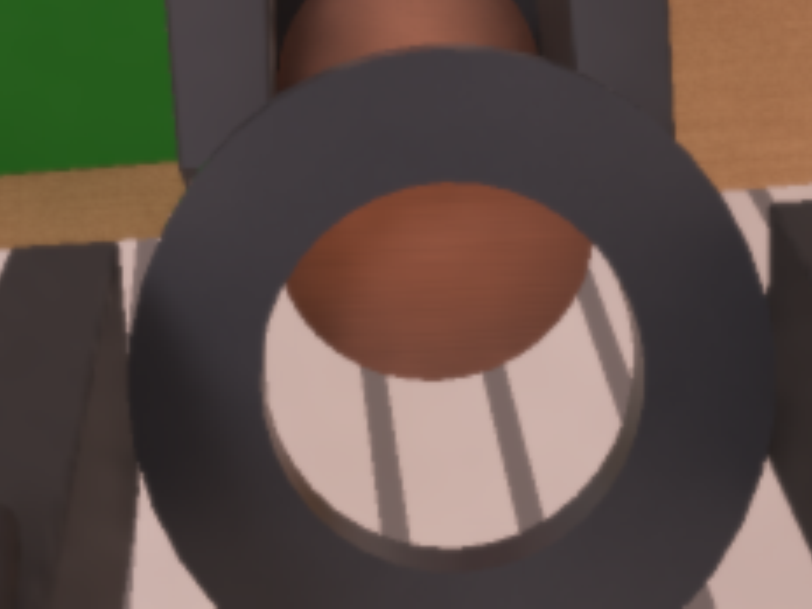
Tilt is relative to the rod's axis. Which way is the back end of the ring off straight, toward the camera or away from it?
Toward the camera, by 15°.
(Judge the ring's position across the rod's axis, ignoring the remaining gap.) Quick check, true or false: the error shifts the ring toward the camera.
False
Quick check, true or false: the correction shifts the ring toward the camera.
True
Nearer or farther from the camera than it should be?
farther
